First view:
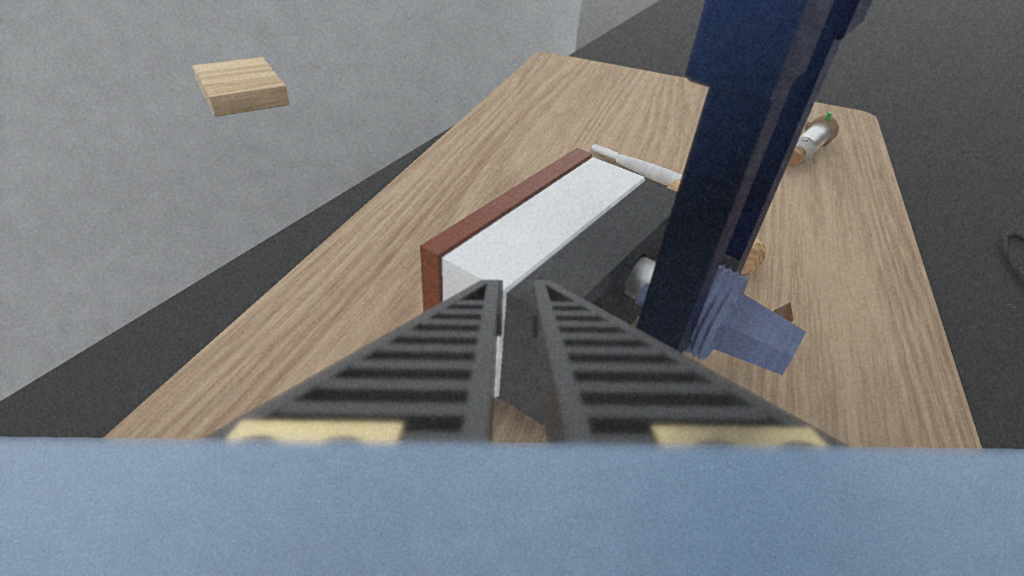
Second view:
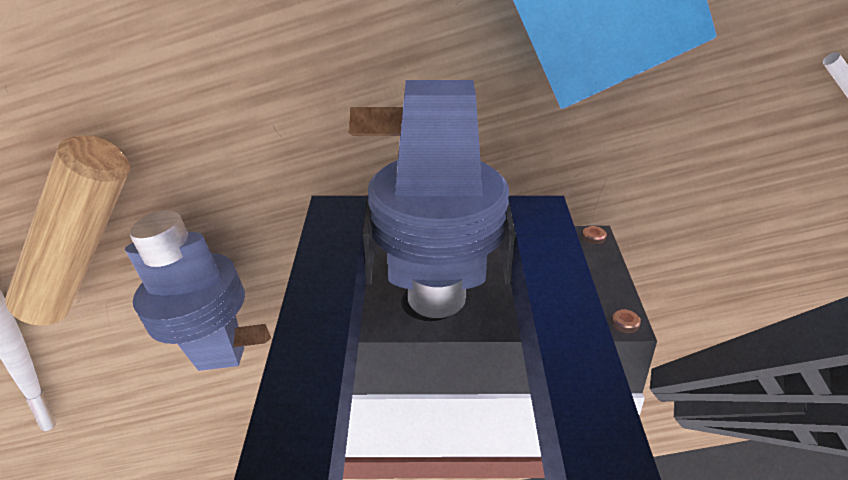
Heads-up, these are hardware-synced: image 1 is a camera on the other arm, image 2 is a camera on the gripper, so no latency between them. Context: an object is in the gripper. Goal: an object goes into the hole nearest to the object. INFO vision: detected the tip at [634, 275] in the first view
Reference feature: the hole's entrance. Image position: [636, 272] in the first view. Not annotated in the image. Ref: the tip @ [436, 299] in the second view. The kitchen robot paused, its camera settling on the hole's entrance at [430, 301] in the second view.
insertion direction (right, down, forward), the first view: [-0.80, -0.43, 0.43]
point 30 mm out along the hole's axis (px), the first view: [724, 313]
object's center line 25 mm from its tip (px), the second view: [438, 208]
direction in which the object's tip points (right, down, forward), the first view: [-0.79, -0.44, 0.42]
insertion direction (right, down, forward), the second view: [0.01, 0.81, 0.58]
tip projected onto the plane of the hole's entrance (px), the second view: [436, 300]
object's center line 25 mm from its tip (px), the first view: [706, 310]
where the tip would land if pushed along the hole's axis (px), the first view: [633, 275]
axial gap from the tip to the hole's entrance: 0.2 mm
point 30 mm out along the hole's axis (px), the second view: [430, 190]
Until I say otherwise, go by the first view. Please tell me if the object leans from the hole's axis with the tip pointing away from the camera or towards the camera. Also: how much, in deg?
0°
